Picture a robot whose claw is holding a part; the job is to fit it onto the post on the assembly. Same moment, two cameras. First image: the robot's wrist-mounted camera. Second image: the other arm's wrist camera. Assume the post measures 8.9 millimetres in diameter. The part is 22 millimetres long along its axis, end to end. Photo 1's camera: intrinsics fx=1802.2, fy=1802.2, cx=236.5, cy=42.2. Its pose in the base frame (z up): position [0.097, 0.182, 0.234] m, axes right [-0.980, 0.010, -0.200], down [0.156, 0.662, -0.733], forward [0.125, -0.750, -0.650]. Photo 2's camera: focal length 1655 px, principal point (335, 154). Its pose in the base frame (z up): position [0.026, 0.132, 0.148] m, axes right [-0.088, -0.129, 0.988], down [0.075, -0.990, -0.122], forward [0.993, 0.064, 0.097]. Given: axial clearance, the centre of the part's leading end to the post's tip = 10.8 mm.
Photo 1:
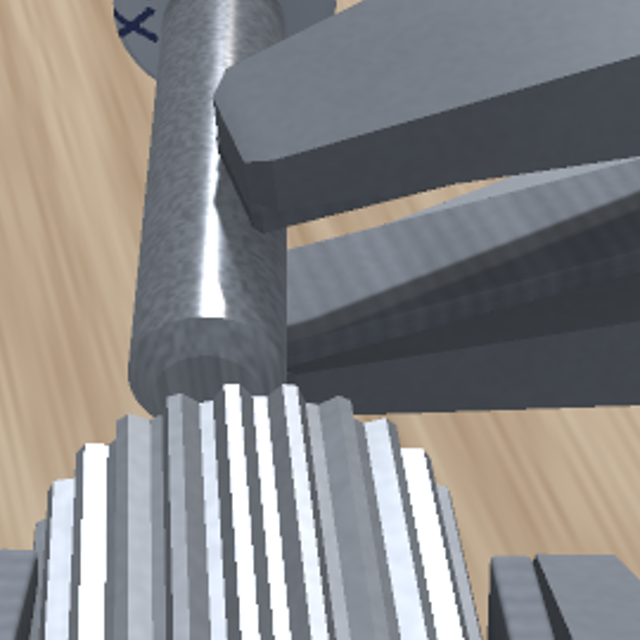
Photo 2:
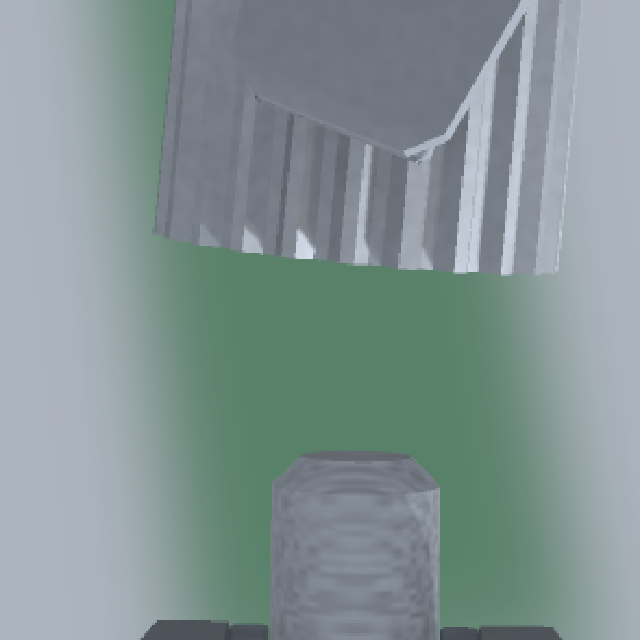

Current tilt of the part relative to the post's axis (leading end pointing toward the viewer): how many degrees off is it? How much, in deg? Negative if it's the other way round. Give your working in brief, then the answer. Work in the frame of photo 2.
Leading end at (355, 251)
10 mm back along its center line: (373, 60)
If it were straight, that would be at (357, 60)
The difference has a component of 2.0 px toward the viewer
At about 2.55 px/mm, that's 2.0 / 2.55 = 0.8 mm
Its back end leans asin(0.8 / 10) = 5° that way, so its leading end points away from the viewer
Answer: -5

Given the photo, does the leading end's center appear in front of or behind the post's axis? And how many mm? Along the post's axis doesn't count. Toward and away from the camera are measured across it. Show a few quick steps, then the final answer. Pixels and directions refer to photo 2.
Photo 2: leading end at (355, 251), post at (356, 456)
Photo 1: leading end at (246, 550), post at (206, 395)
Let g be the gap along the axis, d the offset away from photo 2's camera, and s the offset to the right in photo 2
s ≈ -0.2 mm
In photo 2 it looks 10.5 mm out along the axis: 0.99 g + 0.1 d = 10.5
In photo 1 it looks 2.3 mm across the axis (right is positive): -0.99 d - 0.14 s = 2.3
Solving: g = 10.8 mm, d = -2.3 mm
Answer: 2.3 mm in front

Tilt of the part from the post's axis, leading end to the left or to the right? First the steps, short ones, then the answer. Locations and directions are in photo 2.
Leading end at (355, 251)
10 mm back along its center line: (373, 60)
If it were straight, that would be at (357, 60)
The difference has a component of 15.7 px to the right
At about 19.09 px/mm, that's 15.7 / 19.09 = 0.8 mm
Its back end leans asin(0.8 / 10) = 5° that way, so its leading end points to the left
Answer: left
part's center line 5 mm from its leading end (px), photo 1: (251, 626)
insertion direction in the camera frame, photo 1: [0.02, -0.55, 0.83]
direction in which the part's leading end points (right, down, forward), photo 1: [-0.05, -0.47, 0.88]
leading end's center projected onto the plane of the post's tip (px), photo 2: (352, 460)
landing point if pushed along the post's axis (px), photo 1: (249, 395)
